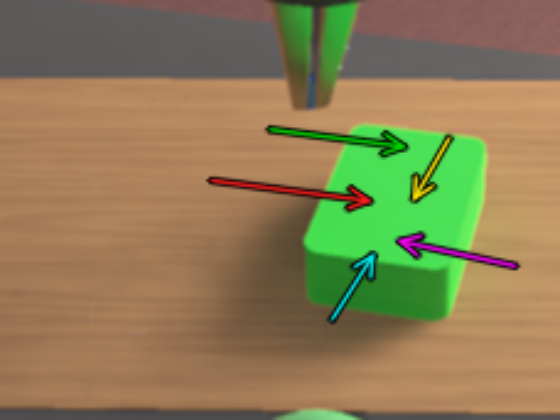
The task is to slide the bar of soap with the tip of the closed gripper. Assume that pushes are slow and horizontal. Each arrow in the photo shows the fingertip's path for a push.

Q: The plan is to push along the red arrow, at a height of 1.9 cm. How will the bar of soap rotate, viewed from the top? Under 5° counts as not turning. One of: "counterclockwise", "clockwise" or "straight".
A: straight
